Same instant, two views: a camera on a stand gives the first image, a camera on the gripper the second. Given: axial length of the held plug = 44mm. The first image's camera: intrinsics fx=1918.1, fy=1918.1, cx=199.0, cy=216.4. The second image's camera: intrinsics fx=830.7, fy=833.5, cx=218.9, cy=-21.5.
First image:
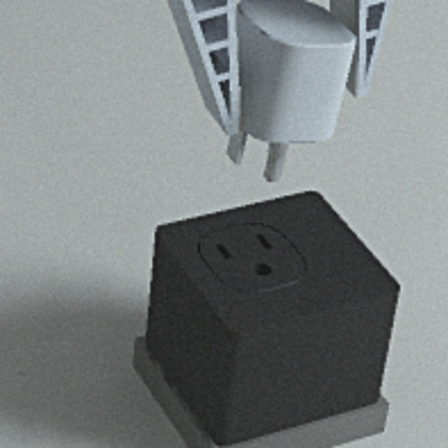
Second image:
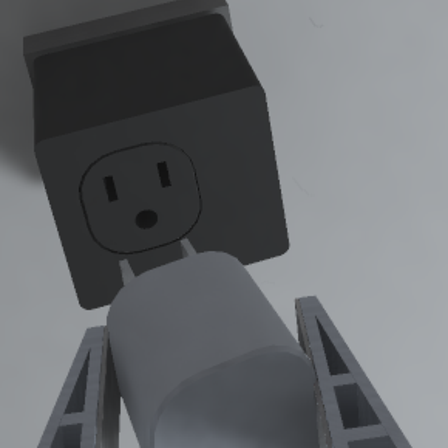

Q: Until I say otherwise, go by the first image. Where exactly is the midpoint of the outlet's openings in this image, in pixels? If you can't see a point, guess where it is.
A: [252, 257]
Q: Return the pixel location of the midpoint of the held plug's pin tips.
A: [261, 168]
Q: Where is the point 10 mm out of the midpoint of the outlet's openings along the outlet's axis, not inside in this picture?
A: [255, 228]
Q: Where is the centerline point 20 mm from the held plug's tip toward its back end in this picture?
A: [277, 102]
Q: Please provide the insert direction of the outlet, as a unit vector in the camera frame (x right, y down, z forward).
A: [-0.09, 0.80, 0.60]
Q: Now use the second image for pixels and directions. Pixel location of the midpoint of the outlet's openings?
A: [141, 199]
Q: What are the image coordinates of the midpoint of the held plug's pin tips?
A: [159, 283]
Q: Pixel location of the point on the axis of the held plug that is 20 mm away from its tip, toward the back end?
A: [191, 346]
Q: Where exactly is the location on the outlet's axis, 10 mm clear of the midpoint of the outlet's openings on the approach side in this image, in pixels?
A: [147, 226]
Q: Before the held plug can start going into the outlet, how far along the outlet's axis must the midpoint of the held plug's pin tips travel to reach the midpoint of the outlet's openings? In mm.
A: 29.7 mm
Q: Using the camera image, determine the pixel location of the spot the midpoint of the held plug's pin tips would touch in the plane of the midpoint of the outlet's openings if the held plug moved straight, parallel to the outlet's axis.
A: [140, 196]
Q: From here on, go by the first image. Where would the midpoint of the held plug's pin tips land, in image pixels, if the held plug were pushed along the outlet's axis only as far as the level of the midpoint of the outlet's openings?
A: [250, 254]
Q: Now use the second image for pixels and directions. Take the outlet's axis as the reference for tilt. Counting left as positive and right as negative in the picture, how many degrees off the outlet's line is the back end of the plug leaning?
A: -10°
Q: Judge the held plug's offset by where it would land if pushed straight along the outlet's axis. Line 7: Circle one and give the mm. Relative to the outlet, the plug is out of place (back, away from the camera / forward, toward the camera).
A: Forward, toward the camera, 1.0 mm
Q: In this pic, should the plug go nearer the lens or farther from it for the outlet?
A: Farther
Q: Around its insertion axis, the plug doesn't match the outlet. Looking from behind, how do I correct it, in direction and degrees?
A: Counter-clockwise by 3°
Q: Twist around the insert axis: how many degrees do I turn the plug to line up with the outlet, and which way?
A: 3°, counterclockwise
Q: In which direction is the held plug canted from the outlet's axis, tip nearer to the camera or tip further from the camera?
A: further
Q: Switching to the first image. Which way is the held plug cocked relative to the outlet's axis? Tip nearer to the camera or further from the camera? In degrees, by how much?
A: 10 deg nearer
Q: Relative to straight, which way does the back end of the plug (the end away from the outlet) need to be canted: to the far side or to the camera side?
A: Camera side
